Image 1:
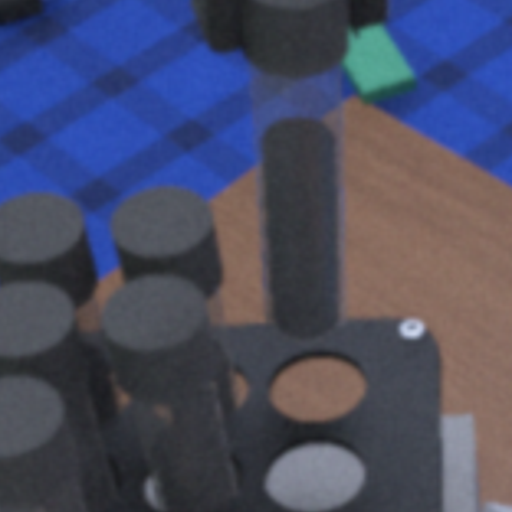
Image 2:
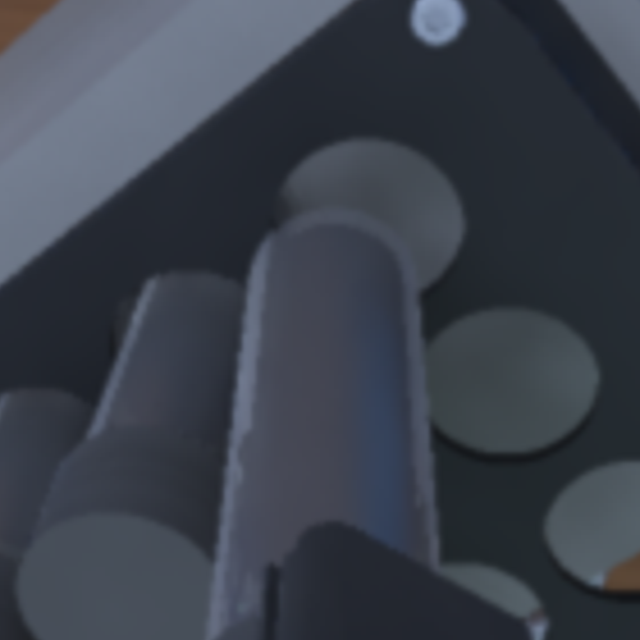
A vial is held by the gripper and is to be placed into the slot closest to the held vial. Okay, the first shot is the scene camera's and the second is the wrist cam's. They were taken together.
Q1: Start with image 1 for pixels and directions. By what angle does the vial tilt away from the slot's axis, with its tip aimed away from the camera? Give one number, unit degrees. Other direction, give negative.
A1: 1

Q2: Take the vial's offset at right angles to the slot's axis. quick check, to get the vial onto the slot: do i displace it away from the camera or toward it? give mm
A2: toward the camera, 2.8 mm

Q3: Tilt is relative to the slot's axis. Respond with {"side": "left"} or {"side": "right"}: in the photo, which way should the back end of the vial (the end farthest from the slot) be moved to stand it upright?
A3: {"side": "left"}

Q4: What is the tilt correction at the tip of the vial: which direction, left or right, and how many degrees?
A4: Right, 5°
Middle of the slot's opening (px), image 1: [317, 385]
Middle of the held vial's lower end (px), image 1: [305, 319]
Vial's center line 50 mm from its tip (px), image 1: [297, 109]
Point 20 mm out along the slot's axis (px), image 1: [305, 310]
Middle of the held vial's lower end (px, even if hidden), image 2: [333, 281]
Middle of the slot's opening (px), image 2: [367, 229]
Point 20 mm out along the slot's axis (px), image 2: [352, 325]
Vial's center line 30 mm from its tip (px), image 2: [329, 444]
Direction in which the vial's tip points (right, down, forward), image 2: [0.06, -0.53, 0.85]
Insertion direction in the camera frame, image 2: [0.14, -0.57, 0.81]
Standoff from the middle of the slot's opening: 14.9 mm
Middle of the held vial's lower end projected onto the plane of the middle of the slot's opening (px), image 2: [345, 213]
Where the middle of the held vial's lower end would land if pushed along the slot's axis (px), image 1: [314, 375]

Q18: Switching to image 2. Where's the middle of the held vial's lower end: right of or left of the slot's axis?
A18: Left

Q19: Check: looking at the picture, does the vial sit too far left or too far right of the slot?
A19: Too far left
